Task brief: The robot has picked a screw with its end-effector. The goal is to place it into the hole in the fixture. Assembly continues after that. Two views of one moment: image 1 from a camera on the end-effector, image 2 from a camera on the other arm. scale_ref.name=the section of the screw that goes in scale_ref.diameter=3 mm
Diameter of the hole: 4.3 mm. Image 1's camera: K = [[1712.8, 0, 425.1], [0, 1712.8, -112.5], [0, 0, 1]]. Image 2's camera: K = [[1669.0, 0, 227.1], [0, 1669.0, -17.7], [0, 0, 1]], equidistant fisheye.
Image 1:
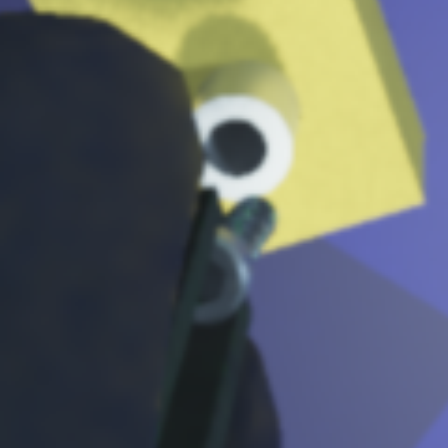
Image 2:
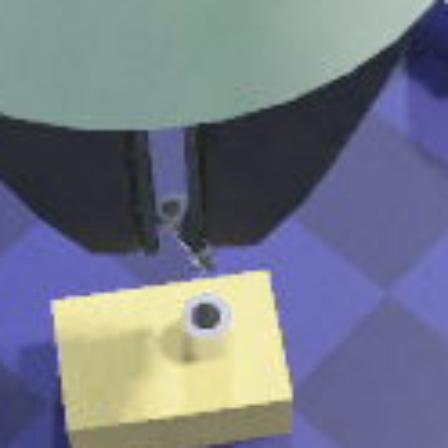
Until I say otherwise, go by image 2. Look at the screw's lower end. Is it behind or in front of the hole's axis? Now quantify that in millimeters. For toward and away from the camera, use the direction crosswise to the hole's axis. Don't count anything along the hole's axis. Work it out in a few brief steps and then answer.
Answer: Image 2: tip at (205, 264), hole at (205, 315)
Image 1: tip at (254, 218), hole at (236, 148)
Let g be the gap along the axis, d the offset away from image 2's camera, and s the offset to the right in image 2
s ≈ 0.5 mm
In image 2 it looks 7.0 mm out along the axis: 0.44 g + 0.9 d = 7.0
In image 1 it looks 3.7 mm out along the axis: 0.39 g - 0.46 d + 0.8 s = 3.7
Solving: g = 11.2 mm, d = 2.3 mm
=> Behind, 2.3 mm

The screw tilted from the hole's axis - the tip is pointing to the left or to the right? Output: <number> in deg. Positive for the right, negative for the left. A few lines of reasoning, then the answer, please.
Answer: Tip at (205, 264)
10 mm back along its center line: (185, 231)
If it were straight, that would be at (203, 228)
The difference has a component of 18.7 px to the left
At about 7.65 px/mm, that's 18.7 / 7.65 = 2.4 mm
Its rear end leans asin(2.4 / 10) = 14° that way, so its tip points to the right
=> 14

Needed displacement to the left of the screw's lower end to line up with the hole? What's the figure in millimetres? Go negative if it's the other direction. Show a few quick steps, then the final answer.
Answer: Tip at (205, 264), hole at (205, 315)
Gap along the axis ≈ 11.2 mm
Pushed straight in, it lands at (208, 301)
Its miss has a component of 3.3 px to the right
Scale that way ≈ 7.08 px/mm
Offset = 3.3 / 7.08 = 0.5 mm
=> 0.5

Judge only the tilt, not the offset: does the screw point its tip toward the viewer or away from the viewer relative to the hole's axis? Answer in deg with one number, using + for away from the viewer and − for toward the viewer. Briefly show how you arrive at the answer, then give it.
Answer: Tip at (205, 264)
10 mm back along its center line: (185, 231)
If it were straight, that would be at (203, 228)
The difference has a component of 0.3 px toward the viewer
At about 6.65 px/mm, that's 0.3 / 6.65 = 0.0 mm
Its rear end leans asin(0.0 / 10) = 0° that way
=> 0
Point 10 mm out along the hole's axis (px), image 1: (217, 211)
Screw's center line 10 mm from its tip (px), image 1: (224, 253)
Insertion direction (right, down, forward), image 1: [0.01, -0.23, 0.97]
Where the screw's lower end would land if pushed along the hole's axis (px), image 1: (272, 147)

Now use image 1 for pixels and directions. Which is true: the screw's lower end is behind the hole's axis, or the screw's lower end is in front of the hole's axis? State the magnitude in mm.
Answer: In front, 0.7 mm

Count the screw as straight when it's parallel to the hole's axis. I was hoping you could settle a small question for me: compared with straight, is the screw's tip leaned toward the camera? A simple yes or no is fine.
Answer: No

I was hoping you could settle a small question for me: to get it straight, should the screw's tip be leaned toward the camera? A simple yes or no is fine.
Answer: Yes
